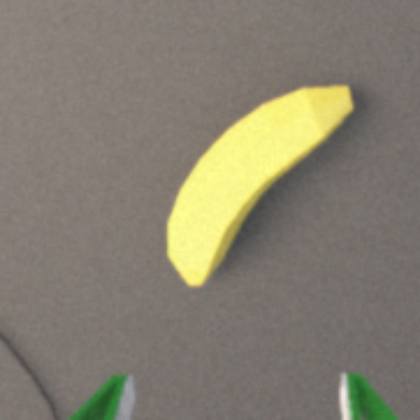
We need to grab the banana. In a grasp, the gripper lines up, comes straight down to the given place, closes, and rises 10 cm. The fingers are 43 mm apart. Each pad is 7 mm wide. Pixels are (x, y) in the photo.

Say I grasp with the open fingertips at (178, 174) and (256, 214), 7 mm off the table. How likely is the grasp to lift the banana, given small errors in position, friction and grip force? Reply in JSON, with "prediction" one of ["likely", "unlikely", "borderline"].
{"prediction": "likely"}
